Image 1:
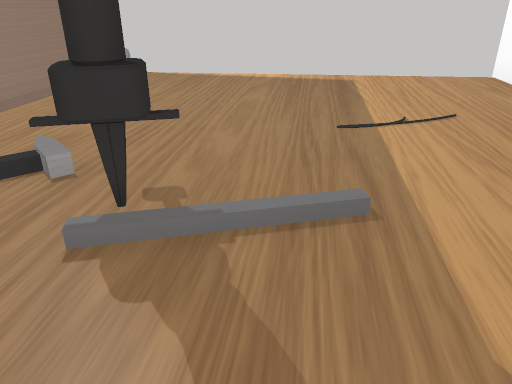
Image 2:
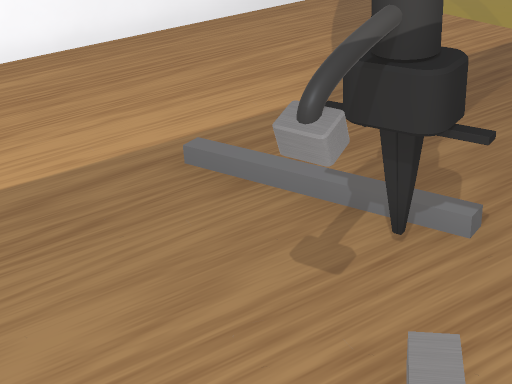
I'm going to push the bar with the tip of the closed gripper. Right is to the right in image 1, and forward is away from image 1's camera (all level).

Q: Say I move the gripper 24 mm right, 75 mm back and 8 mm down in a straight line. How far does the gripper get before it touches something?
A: About 31 mm
